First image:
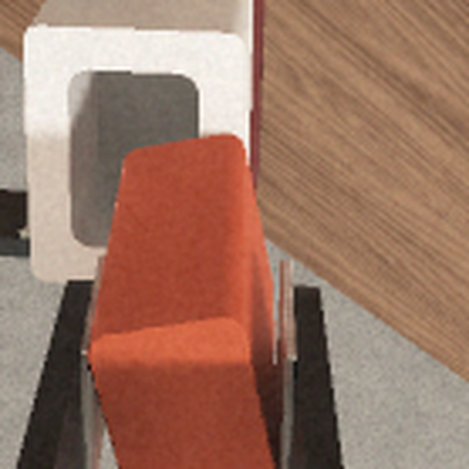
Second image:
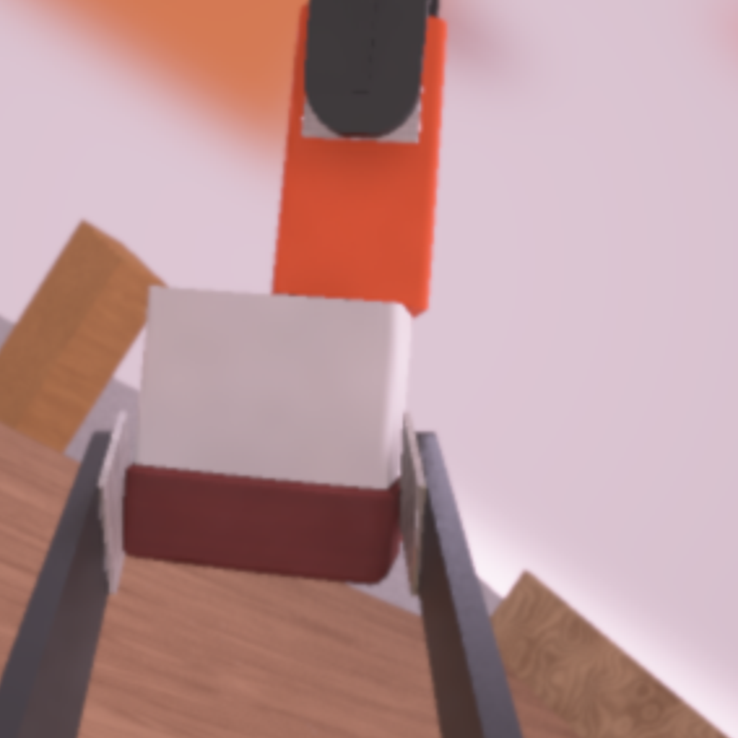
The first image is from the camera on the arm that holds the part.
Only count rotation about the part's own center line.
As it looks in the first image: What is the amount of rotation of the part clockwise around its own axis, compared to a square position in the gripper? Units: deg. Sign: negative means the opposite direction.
-12

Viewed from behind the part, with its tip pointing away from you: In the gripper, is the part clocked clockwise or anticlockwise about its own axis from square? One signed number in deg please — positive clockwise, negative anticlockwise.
-12

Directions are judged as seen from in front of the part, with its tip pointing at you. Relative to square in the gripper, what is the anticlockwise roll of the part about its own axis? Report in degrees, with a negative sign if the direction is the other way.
-12

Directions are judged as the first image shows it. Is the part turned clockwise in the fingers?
no
